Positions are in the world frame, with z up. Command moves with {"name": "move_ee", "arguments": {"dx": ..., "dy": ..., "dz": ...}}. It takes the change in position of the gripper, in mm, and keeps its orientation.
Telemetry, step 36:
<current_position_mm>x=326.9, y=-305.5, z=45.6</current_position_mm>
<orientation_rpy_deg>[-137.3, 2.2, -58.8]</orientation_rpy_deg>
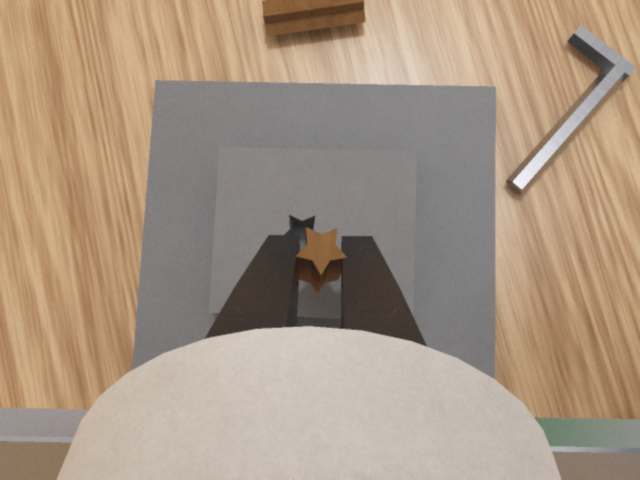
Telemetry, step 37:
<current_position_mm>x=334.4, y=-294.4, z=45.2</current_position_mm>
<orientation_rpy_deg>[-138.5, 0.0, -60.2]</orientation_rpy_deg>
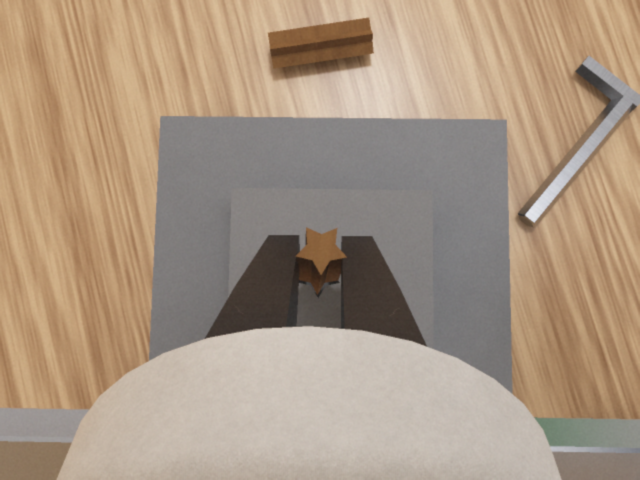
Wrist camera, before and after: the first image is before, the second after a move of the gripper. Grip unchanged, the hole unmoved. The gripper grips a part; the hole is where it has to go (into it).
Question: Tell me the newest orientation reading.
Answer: [-138.5, 0.0, -60.2]

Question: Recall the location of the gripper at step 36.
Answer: x=326.9, y=-305.5, z=45.6

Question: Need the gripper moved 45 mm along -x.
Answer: {"name": "move_ee", "arguments": {"dx": -45.0, "dy": 0.0, "dz": 0.0}}
